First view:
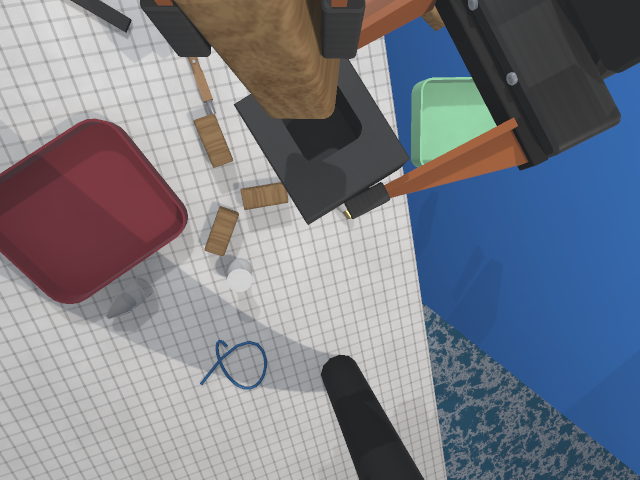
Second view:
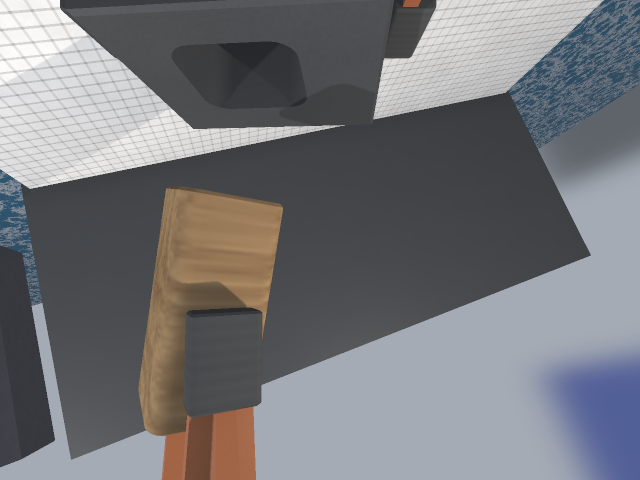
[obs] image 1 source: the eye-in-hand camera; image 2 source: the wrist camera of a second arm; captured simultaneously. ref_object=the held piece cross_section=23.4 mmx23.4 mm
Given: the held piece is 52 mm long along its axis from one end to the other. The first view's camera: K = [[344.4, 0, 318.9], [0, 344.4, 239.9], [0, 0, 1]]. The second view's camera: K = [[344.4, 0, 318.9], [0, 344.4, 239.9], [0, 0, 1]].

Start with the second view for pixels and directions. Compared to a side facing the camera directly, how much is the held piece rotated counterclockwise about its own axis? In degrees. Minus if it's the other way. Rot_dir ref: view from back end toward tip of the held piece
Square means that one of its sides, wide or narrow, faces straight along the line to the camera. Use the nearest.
-16

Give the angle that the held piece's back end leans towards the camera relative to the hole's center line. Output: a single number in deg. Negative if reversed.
-11

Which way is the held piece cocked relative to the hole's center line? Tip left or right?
Right

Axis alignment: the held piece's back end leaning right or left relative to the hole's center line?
Left

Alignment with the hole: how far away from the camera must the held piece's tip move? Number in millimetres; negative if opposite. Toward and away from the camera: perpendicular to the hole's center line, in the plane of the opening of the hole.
-5.3

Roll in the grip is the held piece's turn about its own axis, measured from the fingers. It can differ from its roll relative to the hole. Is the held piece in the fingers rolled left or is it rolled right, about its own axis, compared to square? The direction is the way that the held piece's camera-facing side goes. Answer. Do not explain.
Right

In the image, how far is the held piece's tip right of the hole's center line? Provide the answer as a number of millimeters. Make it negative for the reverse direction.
-4.3

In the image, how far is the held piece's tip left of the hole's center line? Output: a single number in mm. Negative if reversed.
4.3
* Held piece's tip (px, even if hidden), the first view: (302, 85)
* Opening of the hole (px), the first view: (321, 122)
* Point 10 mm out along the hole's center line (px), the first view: (321, 112)
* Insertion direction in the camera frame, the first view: [0.01, 0.01, 1.00]
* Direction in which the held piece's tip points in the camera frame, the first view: [0.21, 0.08, 0.97]
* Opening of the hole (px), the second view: (246, 81)
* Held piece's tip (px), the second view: (224, 194)
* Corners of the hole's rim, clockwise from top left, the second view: (160, 46), (294, 40), (309, 106), (212, 109)
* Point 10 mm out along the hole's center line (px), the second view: (245, 122)
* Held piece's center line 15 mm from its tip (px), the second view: (215, 256)
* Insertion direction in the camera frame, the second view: [0.01, -1.00, 0.09]
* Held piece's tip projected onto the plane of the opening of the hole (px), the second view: (227, 90)
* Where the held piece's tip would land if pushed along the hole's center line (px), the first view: (306, 114)

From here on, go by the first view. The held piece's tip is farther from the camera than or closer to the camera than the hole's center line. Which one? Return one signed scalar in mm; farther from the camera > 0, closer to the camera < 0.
3.4

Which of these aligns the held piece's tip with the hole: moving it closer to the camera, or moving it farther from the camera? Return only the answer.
Closer
